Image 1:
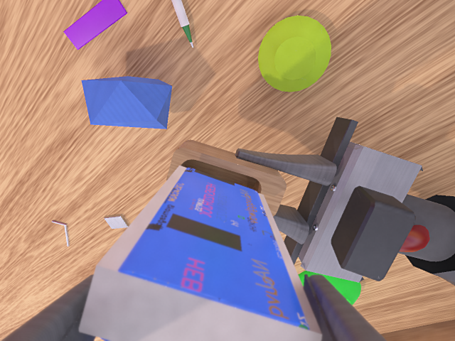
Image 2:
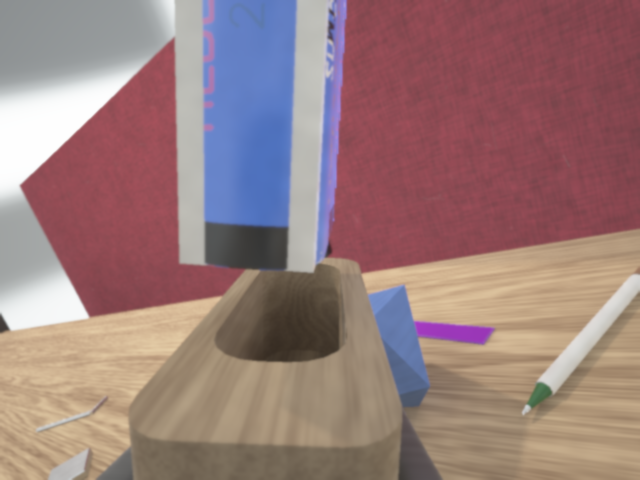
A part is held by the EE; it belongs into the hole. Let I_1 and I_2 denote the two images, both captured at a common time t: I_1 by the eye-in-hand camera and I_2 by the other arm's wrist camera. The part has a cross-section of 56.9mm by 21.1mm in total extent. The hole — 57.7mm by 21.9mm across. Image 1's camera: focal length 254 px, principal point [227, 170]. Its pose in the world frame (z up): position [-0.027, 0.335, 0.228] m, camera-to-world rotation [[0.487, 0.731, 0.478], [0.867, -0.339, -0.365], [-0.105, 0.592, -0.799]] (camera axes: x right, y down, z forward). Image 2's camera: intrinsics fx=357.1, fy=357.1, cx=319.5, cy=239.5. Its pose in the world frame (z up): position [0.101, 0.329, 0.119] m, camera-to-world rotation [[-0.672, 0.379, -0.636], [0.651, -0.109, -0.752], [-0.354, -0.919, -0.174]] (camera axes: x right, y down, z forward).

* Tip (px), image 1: [217, 194]
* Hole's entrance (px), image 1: [219, 183]
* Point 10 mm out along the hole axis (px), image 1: [219, 188]
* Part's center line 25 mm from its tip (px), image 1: [216, 209]
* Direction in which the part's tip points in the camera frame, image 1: [0.00, -0.24, 0.97]
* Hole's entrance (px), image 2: [293, 294]
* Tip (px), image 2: [280, 235]
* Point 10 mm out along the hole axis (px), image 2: [293, 250]
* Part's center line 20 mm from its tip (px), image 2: [283, 139]
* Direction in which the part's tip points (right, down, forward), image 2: [-0.05, 0.98, 0.18]
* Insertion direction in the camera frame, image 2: [-0.02, 0.98, 0.18]
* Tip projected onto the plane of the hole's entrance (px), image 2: [280, 294]
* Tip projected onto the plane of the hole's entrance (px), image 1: [218, 187]

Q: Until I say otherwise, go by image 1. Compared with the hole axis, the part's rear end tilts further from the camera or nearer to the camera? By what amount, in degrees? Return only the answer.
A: 2° nearer

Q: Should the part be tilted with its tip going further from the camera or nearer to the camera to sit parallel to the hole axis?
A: Nearer

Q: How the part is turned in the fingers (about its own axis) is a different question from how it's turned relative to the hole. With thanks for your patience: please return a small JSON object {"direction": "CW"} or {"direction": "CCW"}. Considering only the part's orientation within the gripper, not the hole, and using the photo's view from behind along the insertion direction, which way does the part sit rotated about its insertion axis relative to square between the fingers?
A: {"direction": "CW"}

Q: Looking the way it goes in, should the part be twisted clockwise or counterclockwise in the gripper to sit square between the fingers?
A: It should be twisted counterclockwise in the gripper.

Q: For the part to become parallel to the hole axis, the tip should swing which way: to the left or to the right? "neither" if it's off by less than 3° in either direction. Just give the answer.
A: neither

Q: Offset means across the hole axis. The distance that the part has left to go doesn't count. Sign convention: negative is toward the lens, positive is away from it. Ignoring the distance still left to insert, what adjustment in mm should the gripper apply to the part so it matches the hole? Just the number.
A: -3

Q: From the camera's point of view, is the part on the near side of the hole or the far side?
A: The far side.

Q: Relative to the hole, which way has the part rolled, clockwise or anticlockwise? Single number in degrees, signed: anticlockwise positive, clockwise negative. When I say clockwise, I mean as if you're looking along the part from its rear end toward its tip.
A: -3

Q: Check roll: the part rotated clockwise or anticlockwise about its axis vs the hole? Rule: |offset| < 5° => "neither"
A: neither
